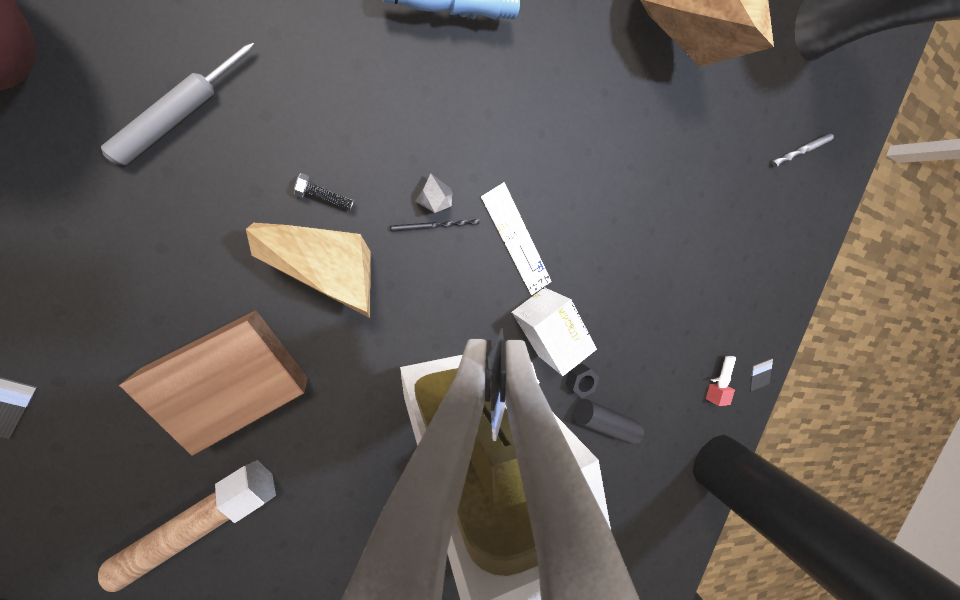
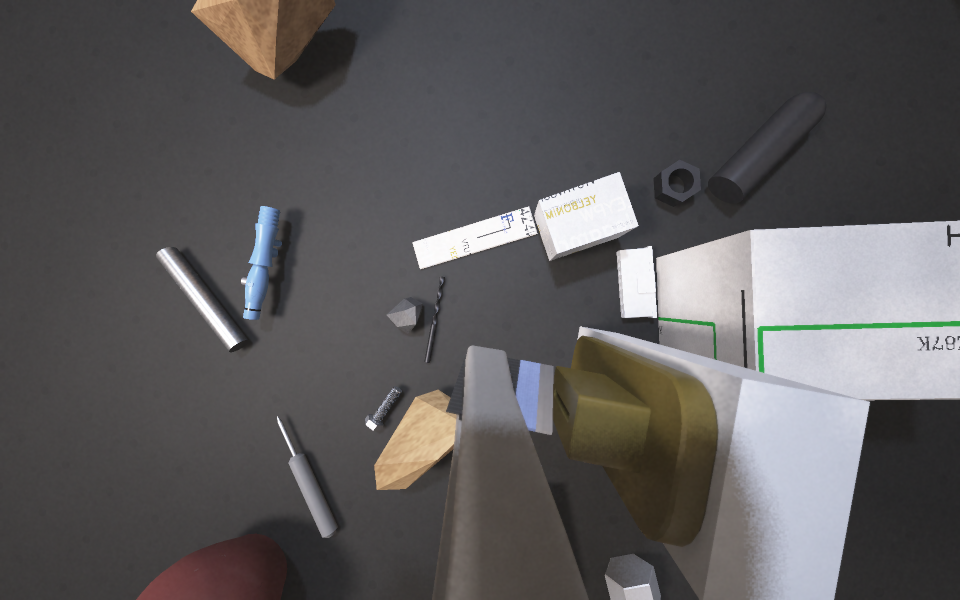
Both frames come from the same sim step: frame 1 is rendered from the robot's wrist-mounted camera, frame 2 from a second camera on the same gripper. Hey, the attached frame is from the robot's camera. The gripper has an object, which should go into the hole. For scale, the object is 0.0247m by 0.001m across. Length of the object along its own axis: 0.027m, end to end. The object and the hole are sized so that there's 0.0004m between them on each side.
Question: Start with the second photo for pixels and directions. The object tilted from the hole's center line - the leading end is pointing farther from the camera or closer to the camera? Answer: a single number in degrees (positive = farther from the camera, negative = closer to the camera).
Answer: -2
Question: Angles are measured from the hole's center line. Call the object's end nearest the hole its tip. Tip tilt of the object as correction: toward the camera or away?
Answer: As correction, the tip should be tilted 2° away from the camera.
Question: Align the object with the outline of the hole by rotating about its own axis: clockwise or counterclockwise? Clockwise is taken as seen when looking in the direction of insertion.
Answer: counterclockwise
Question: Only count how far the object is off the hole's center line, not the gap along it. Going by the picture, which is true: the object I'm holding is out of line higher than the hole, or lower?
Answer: higher
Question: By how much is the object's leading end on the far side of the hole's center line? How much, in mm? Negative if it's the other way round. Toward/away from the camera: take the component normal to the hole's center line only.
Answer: -3.3
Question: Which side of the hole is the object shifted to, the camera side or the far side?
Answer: The camera side, 3.3 mm.
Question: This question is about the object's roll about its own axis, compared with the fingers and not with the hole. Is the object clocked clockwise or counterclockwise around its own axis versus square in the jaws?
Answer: clockwise
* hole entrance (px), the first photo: (492, 421)
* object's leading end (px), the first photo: (500, 417)
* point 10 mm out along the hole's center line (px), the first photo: (490, 395)
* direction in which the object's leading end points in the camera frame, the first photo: [0.07, 0.97, 0.25]
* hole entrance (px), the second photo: (560, 403)
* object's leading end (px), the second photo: (552, 397)
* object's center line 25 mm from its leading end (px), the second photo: (463, 379)
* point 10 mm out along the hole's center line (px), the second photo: (525, 396)
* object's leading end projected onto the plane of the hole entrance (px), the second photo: (563, 399)
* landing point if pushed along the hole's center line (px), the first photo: (501, 424)
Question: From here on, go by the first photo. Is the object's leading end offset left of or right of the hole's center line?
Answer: right
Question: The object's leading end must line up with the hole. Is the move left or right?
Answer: left
